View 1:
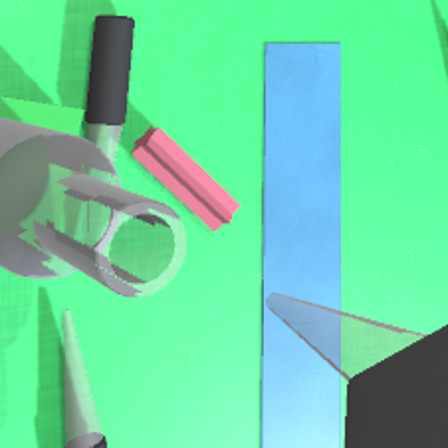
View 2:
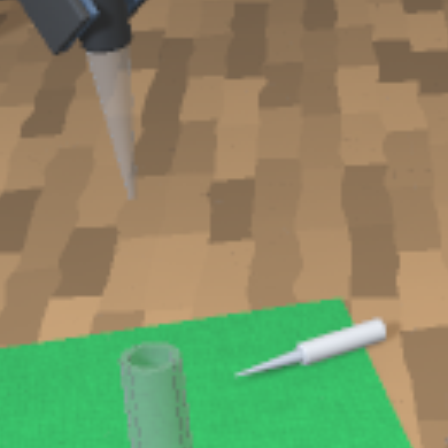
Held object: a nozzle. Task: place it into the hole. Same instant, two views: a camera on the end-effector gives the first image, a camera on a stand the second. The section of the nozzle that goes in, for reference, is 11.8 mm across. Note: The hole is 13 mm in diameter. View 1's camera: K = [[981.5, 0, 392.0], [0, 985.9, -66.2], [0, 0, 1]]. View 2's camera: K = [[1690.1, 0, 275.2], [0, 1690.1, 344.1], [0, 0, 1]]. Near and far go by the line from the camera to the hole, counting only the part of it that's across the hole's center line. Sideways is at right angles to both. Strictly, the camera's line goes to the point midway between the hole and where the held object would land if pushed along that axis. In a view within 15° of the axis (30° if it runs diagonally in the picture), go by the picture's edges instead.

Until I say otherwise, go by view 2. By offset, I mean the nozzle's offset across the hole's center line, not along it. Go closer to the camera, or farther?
Farther.
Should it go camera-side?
No.
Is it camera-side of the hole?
Yes.
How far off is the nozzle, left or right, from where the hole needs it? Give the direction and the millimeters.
0.7 mm right
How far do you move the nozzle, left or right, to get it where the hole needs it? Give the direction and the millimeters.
0.7 mm left
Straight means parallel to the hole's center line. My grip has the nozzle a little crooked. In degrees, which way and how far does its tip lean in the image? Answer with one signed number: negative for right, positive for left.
-2°
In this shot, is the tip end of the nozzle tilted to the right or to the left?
It's tilted to the right.
